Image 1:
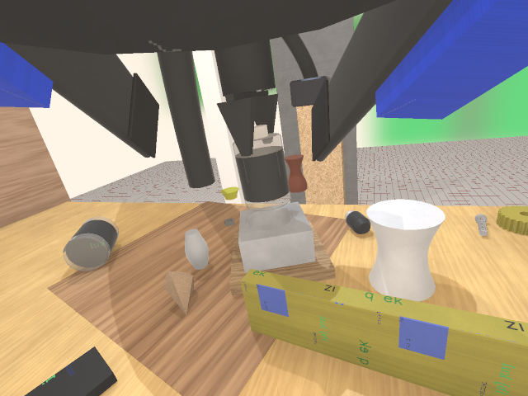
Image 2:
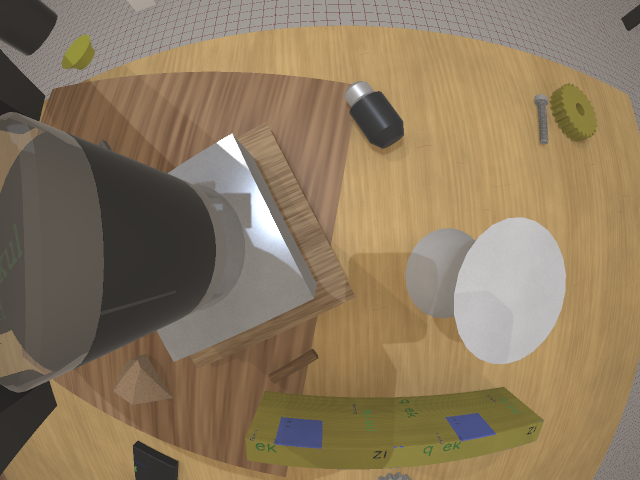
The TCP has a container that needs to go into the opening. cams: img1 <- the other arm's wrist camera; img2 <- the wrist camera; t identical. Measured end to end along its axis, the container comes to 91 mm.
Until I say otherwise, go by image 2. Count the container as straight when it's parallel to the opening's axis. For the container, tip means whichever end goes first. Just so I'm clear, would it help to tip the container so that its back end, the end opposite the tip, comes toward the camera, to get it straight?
Yes

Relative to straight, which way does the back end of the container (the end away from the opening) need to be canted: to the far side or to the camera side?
Camera side

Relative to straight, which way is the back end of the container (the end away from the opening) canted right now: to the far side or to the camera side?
Far side

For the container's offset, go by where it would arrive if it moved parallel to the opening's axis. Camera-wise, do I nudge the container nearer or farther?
farther

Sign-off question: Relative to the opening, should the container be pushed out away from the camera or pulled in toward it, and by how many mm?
Out away from the camera, 3 mm
